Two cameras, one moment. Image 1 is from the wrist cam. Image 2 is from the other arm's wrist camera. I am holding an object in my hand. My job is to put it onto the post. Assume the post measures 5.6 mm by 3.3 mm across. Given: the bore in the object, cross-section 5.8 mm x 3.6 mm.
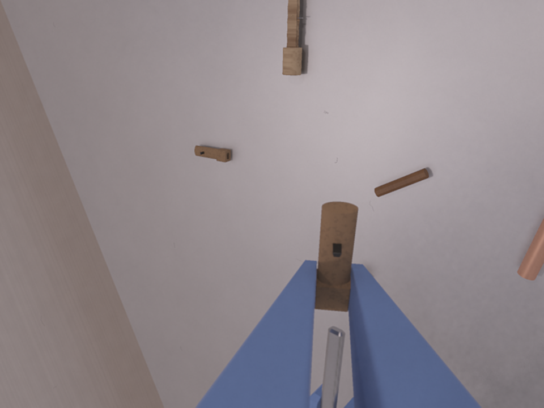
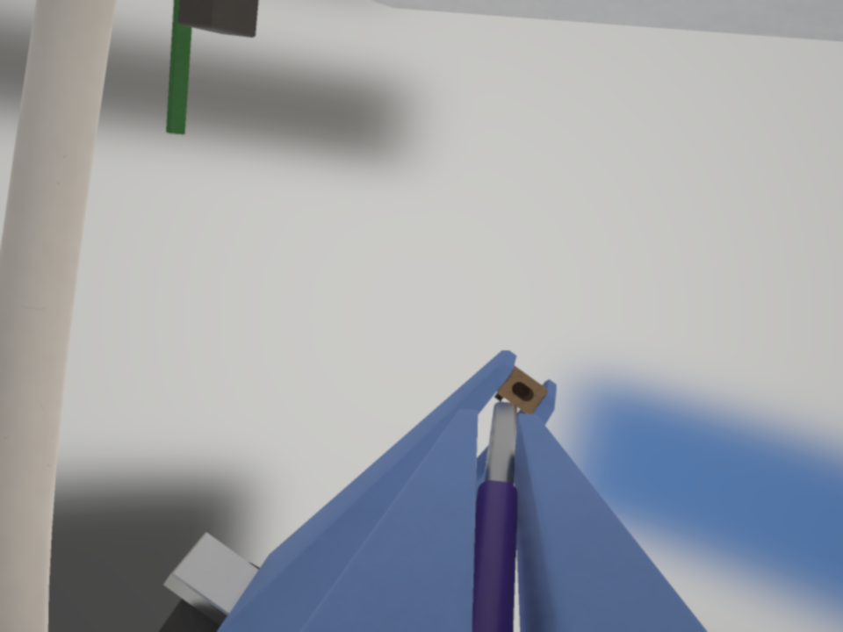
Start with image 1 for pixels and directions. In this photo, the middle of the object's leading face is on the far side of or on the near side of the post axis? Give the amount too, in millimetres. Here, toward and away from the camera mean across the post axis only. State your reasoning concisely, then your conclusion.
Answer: Image 1: leading end at [331, 301], post at [336, 329]
Image 2: leading end at [522, 391], post at [505, 407]
Let g be the gap along the axis, d the offset away from image 1's camera, and s the offset to the right in image 1
s ≈ -2.6 mm
In image 1 it looks 7.8 mm out along the axis: 0.82 g + 0.57 d + 0.01 s = 7.8
In image 2 it looks 4.2 mm out along the axis: 0.36 g + 0.83 d + 0.43 s = 4.2
Solving: g = 7.3 mm, d = 3.2 mm
Answer: 3.2 mm to the far side
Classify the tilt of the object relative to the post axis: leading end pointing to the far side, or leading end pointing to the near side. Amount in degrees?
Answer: 14 degrees to the far side
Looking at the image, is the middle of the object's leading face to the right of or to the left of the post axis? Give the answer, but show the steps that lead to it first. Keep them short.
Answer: Leading end at [331, 301], post at [336, 329]
Gap along the axis ≈ 7.3 mm
Pushed straight on, it lands at [329, 321]
Its miss has a component of 8.6 px left
Scale that way ≈ 3.29 px/mm
Offset = 8.6 / 3.29 = 2.6 mm
Answer: left
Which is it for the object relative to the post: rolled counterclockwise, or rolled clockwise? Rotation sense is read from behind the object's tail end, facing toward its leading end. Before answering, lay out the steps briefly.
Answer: Across its leading end, its midline runs from [314, 300] to [347, 303]
Matched to the post, that would run from [317, 294] to [345, 309]
So it's rolled about 32° counterclockwise
Answer: counterclockwise
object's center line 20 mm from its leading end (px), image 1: [335, 251]
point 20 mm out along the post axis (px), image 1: [343, 271]
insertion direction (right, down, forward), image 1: [-0.04, 0.93, 0.36]
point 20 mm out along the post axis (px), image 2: [508, 379]
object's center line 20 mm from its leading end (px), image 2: [513, 382]
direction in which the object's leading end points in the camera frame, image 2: [-0.01, 0.03, -1.00]
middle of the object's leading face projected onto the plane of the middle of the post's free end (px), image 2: [522, 402]
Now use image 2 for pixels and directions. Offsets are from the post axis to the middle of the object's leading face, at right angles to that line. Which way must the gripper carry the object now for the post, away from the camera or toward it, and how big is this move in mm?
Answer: Away from the camera, 1.6 mm.
